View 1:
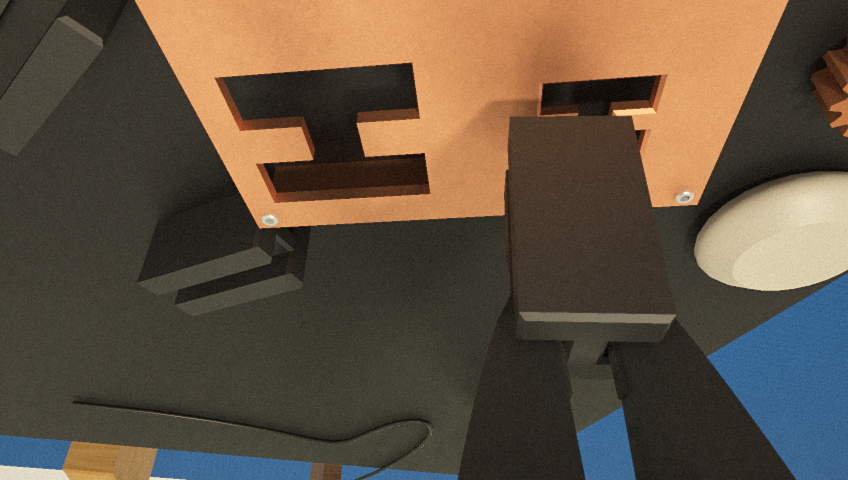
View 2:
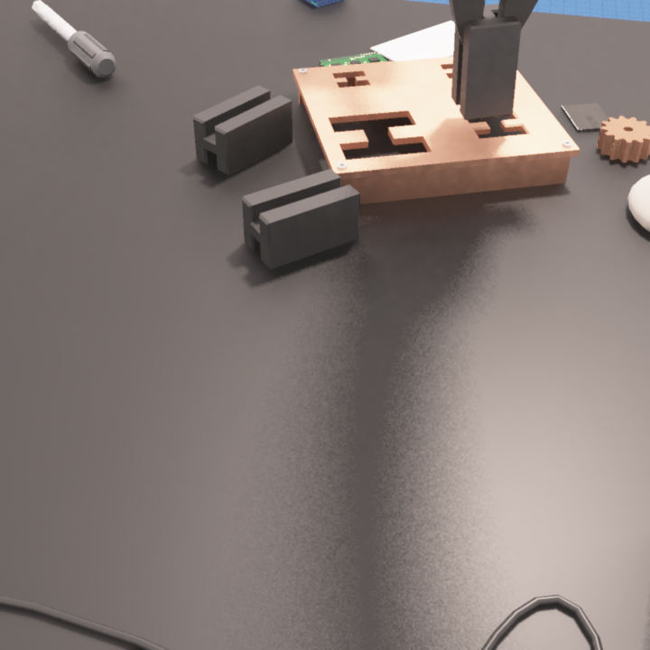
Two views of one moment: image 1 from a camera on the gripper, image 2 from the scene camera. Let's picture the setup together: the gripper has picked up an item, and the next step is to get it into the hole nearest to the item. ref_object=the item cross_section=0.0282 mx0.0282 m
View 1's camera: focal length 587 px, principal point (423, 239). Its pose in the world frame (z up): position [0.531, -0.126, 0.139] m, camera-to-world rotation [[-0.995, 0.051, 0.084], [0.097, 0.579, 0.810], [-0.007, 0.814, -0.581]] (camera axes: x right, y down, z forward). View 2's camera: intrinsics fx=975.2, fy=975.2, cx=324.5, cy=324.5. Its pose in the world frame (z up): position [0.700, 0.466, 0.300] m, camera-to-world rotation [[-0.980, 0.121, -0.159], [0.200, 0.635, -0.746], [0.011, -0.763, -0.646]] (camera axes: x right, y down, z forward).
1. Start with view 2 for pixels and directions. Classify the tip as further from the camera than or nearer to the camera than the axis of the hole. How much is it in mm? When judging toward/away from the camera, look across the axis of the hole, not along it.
2.9 mm nearer

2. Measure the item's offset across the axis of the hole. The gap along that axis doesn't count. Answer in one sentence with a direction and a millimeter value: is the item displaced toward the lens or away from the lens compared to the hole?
It is displaced 2.9 mm toward the lens.

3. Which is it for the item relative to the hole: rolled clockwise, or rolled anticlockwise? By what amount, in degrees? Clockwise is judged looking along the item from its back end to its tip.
2° clockwise

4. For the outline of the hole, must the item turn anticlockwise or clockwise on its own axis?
anticlockwise

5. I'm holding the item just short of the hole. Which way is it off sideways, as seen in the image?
Left.

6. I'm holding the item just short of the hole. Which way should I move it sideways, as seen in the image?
Right.

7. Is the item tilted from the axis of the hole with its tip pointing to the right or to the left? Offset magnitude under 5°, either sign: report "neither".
neither

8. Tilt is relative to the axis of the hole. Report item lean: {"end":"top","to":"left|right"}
{"end":"top","to":"left"}

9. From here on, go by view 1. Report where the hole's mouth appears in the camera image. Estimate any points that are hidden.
(594, 125)

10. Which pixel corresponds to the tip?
(562, 154)

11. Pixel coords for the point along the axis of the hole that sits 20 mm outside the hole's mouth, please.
(607, 181)

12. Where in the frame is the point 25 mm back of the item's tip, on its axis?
(571, 233)

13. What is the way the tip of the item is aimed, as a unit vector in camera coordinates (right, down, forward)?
[0.05, -0.81, 0.59]

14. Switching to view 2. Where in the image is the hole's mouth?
(495, 123)

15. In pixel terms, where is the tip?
(481, 107)

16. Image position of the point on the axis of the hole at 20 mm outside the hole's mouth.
(500, 91)

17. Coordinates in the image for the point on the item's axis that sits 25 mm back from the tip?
(484, 66)

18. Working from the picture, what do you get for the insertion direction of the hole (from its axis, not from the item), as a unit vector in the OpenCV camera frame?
[-0.01, 0.76, 0.65]

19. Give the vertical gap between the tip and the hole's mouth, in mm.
10.9

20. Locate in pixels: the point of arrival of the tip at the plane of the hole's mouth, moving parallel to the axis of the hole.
(479, 124)

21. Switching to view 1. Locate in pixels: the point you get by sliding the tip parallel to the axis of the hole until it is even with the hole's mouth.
(556, 125)
